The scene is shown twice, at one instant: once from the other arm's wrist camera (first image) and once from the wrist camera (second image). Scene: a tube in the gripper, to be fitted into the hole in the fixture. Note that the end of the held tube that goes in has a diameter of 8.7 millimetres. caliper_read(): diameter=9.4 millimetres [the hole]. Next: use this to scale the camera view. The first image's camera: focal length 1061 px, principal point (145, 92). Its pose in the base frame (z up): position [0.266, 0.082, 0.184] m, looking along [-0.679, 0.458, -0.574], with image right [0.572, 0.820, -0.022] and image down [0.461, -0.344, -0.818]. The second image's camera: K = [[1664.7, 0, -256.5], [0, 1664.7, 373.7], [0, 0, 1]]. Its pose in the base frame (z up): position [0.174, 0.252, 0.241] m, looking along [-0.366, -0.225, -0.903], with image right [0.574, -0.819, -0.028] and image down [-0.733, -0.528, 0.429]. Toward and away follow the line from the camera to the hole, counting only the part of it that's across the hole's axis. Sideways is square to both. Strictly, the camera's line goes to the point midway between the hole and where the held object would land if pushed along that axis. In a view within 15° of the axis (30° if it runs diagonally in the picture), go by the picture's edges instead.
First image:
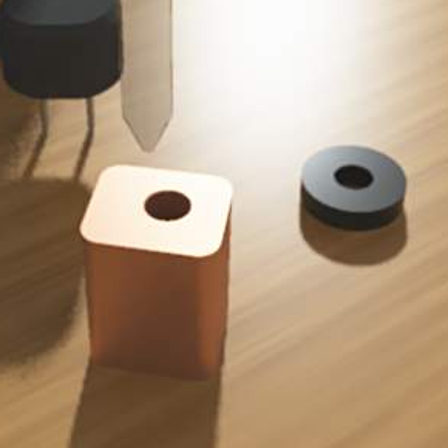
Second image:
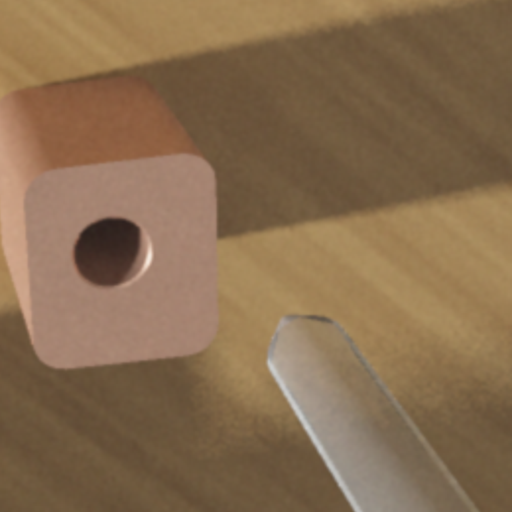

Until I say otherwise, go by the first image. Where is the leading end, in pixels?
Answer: (148, 148)
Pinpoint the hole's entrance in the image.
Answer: (167, 205)
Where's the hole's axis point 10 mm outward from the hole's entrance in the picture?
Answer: (167, 166)
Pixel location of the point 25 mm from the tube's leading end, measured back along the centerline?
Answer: (145, 26)
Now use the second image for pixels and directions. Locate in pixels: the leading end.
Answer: (289, 323)
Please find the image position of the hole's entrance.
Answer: (111, 253)
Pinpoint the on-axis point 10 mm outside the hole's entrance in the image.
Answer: (126, 283)
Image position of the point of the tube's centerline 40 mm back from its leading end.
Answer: (408, 502)
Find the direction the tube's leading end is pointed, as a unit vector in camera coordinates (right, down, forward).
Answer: [0.03, -0.43, 0.90]
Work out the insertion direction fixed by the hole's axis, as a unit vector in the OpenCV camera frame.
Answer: [0.03, -0.43, 0.90]
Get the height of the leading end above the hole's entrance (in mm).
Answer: 26.0 mm
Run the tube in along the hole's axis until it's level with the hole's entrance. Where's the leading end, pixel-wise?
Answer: (233, 240)
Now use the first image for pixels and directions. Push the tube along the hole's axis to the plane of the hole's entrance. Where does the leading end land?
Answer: (151, 257)
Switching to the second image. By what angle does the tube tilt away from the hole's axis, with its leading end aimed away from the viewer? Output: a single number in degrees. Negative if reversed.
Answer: 0
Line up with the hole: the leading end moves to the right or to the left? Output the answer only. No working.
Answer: left
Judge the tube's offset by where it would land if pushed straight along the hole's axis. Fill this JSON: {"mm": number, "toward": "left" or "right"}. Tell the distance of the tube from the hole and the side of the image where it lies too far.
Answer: {"mm": 13.7, "toward": "right"}
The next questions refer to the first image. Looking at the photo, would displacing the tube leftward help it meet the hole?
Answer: No
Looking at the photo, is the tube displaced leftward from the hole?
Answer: Yes
